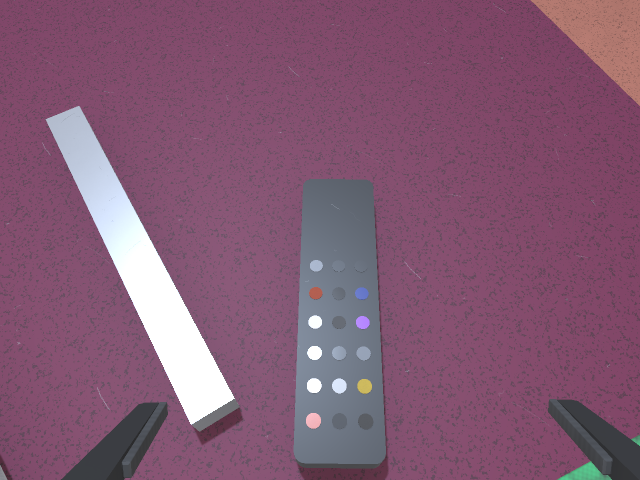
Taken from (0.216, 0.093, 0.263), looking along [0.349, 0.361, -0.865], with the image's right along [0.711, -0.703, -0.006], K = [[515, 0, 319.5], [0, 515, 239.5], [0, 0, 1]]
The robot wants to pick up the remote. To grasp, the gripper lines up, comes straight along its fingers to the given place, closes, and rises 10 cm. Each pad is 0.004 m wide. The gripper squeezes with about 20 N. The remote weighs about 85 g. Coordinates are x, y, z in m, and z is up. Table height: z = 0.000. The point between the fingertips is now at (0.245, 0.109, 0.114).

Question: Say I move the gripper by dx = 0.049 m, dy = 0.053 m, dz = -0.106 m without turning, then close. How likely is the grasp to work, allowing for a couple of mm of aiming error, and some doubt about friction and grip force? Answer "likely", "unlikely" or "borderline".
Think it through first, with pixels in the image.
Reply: Open fingertips: (235, 311) and (437, 309)
Their height above the table: 0.008 m
Way in: clear.
The fingers overlap it by 0.013 m from their tips.
Width at the pads: 0.041 m
Once gripped, the pads press on it head-on.
Weight: about 85 g
Center of mass: (338, 306)
The pads can hold that.
Answer: likely

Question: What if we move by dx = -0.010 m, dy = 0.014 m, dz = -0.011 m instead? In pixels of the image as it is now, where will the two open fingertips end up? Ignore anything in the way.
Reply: (122, 406) and (475, 403)

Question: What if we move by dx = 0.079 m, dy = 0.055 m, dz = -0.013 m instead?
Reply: (255, 169) and (525, 167)

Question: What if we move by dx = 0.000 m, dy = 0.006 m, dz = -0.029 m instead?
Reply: (181, 413) and (500, 411)
